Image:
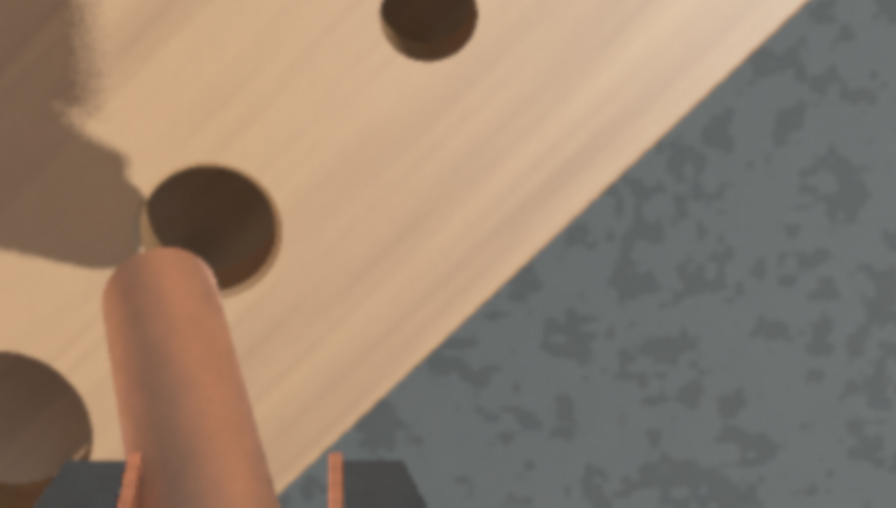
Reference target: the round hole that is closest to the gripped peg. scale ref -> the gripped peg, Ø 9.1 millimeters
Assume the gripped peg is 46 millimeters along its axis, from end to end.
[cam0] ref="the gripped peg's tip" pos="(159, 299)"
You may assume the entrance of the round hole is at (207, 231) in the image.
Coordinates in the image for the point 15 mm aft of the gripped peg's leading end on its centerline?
(185, 415)
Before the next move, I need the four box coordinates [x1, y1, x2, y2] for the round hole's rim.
[139, 168, 275, 294]
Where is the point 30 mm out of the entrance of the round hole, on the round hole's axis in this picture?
(177, 424)
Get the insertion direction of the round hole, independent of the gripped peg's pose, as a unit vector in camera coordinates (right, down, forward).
[0.00, -0.22, 0.97]
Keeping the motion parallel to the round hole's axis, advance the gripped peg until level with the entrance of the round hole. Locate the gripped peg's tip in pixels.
(171, 241)
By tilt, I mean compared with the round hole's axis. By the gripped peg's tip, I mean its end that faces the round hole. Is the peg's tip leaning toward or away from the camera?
It's leaning toward the camera.
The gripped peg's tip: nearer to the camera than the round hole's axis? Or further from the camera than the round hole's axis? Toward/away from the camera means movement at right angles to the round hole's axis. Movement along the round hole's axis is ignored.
further
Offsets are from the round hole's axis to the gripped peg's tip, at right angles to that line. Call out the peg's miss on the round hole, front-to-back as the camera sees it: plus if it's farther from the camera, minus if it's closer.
+1.5 mm
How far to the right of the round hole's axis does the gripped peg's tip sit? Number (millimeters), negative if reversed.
-2.8
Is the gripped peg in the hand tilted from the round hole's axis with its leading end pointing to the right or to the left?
left
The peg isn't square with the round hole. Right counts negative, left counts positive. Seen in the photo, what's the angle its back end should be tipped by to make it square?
13°
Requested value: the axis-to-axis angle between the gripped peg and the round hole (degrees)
13
